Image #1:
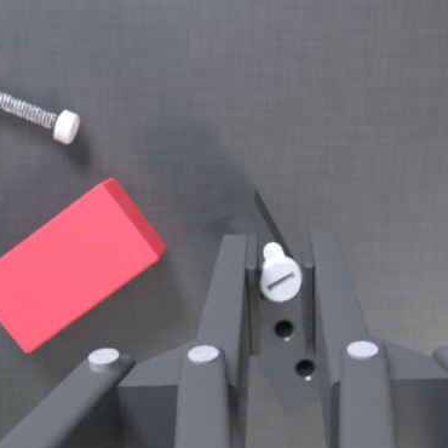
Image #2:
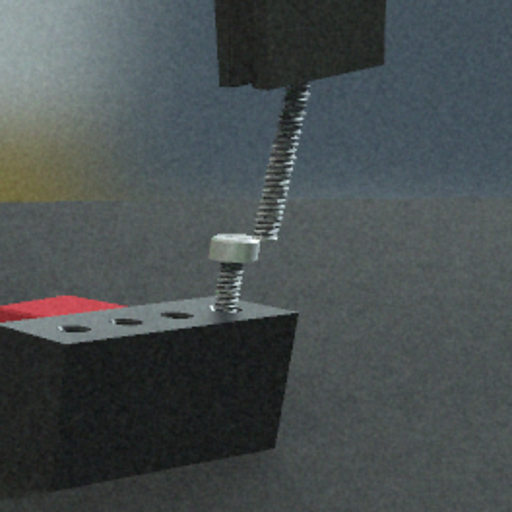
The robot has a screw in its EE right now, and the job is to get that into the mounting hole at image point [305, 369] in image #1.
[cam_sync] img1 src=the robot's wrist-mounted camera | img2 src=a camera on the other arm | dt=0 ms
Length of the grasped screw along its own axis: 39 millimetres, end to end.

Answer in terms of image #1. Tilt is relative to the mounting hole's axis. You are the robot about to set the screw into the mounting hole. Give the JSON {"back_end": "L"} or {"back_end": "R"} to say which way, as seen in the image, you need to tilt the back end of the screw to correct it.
{"back_end": "L"}

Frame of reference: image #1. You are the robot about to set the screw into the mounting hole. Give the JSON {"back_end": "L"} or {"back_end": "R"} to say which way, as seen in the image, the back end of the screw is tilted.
{"back_end": "R"}

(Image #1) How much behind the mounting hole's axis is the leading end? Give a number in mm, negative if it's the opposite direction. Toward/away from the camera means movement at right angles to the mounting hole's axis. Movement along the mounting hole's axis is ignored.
-39.2

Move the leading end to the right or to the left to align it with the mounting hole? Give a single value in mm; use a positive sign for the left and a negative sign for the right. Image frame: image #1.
-6.8

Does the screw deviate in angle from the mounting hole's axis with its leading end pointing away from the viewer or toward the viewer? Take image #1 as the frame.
Away
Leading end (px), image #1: (272, 251)
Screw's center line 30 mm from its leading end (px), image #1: (278, 273)
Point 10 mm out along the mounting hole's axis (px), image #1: (306, 381)
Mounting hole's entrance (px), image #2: (73, 328)
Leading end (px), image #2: (264, 239)
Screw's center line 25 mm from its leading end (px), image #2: (293, 107)
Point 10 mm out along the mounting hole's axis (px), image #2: (78, 278)
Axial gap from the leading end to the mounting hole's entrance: 15.8 mm
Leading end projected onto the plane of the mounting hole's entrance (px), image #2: (251, 317)
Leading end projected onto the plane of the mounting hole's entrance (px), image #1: (272, 240)

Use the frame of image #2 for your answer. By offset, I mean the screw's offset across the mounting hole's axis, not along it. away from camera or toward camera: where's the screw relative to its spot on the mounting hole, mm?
away from camera, 20.8 mm

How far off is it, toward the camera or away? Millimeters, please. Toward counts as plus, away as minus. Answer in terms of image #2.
-20.8 mm
